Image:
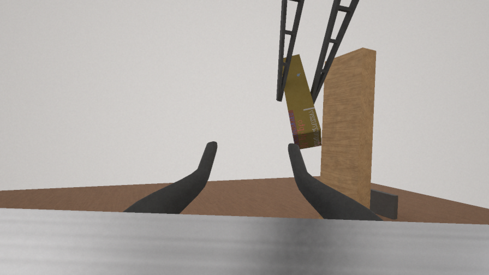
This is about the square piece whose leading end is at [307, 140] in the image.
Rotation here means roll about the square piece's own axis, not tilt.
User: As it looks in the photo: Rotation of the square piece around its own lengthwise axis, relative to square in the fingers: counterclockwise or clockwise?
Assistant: Counterclockwise
